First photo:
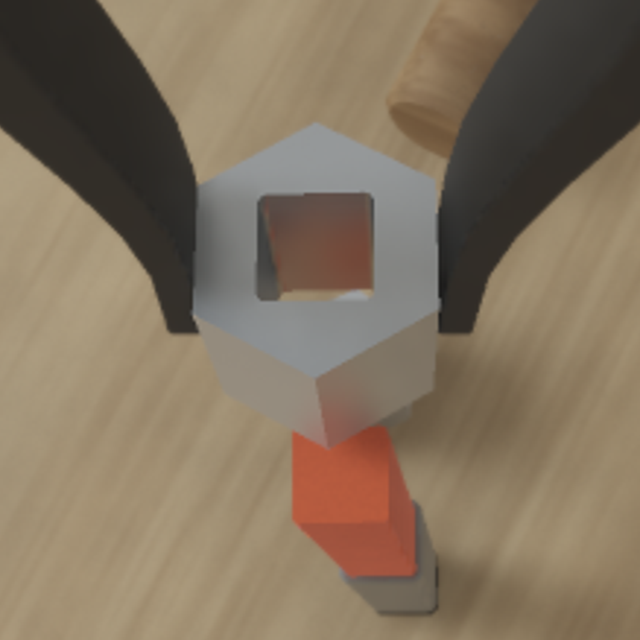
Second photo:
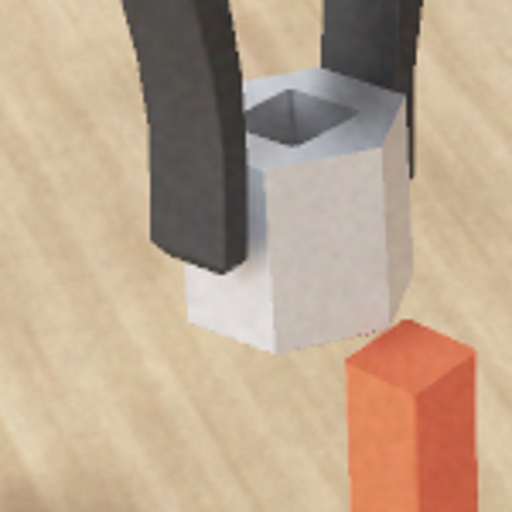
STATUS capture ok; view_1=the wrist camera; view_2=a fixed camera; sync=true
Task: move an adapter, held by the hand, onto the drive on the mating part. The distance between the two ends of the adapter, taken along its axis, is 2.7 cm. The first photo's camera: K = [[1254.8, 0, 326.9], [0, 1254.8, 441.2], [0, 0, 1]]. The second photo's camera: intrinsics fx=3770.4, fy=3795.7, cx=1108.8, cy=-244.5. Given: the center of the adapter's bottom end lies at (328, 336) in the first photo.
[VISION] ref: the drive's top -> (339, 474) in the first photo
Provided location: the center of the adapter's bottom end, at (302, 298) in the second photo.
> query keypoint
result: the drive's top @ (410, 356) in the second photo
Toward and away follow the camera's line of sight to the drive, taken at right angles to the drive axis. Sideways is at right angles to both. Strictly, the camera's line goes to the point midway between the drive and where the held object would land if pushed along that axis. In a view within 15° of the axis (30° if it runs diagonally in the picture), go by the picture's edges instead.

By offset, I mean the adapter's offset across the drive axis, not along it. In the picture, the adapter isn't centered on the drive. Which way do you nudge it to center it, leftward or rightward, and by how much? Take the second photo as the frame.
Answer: Rightward, 14 mm
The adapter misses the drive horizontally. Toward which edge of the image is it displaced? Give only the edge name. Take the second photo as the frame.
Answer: left
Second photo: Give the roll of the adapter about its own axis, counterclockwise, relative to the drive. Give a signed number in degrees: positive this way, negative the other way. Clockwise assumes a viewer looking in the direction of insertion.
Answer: 0
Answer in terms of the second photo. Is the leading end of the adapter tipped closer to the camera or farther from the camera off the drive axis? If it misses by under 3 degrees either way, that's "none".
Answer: closer
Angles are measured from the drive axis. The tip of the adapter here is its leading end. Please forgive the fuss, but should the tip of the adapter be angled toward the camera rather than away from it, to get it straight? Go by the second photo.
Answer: No
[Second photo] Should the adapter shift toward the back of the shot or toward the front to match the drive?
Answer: Toward the front
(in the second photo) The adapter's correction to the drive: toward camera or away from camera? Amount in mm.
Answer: Toward camera, 12 mm.
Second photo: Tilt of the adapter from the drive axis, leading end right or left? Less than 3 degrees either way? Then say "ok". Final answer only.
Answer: ok
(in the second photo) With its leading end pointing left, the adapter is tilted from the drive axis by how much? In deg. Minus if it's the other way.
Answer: -1
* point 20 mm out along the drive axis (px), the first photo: (320, 442)
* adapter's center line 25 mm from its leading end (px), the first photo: (316, 253)
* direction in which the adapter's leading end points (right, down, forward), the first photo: [0.06, 0.29, 0.95]
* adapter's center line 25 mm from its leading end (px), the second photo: (292, 130)
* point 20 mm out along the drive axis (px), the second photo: (407, 229)
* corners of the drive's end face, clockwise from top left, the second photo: (342, 361), (406, 317), (478, 350), (415, 395)
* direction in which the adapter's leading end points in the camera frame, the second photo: [-0.02, 0.94, 0.35]
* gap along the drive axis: 2 mm
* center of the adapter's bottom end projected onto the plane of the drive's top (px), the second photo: (303, 312)
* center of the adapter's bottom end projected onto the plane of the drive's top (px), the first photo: (330, 341)
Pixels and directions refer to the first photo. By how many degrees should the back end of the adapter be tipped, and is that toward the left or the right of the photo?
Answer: 5°, toward the left.
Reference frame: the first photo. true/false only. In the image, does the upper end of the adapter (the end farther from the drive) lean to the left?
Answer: false
